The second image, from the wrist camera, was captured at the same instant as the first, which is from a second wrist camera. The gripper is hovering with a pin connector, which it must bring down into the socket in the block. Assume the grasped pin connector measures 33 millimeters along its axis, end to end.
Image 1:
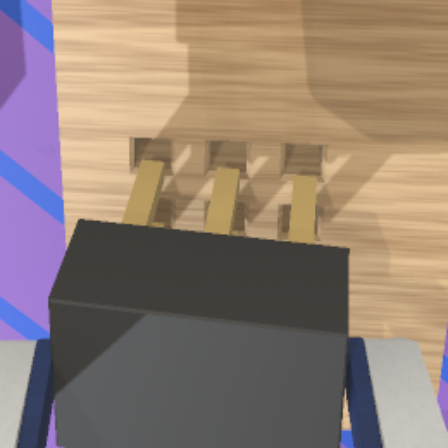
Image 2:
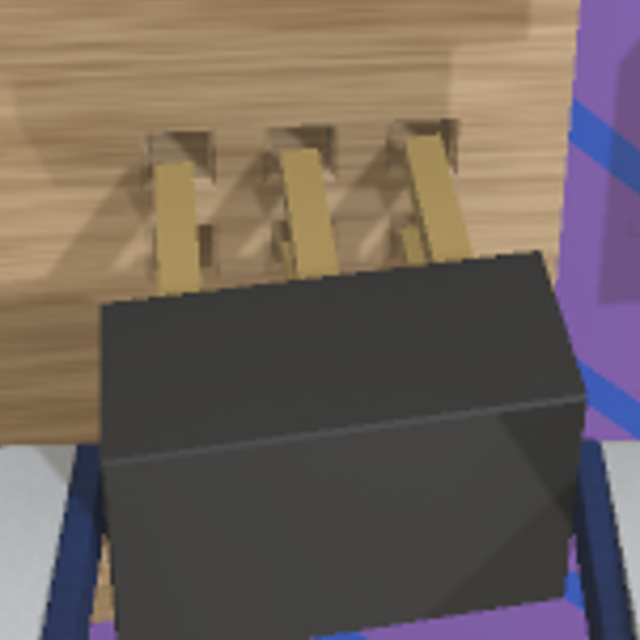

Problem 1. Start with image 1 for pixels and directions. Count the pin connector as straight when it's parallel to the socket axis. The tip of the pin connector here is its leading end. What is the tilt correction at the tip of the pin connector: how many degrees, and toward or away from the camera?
1.7° toward the camera
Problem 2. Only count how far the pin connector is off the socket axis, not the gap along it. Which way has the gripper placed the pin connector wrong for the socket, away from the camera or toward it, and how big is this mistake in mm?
Away from the camera, 1.5 mm.
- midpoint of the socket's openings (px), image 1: [227, 189]
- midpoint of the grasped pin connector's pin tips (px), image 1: [227, 208]
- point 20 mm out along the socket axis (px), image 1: [220, 291]
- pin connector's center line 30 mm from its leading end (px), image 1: [198, 372]
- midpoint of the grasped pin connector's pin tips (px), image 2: [299, 209]
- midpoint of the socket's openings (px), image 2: [300, 201]
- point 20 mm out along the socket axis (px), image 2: [308, 372]
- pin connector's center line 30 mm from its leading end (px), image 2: [343, 498]
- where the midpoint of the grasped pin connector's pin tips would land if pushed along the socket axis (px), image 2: [298, 190]
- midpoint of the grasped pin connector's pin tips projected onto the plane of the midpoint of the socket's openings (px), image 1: [228, 197]
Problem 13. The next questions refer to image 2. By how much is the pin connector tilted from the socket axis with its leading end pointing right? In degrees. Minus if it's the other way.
-4.7
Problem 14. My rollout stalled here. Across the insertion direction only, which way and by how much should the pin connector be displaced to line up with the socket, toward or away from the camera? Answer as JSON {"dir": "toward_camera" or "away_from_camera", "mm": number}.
{"dir": "away_from_camera", "mm": 1.5}
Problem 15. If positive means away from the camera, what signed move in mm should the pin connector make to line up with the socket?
+1.5 mm
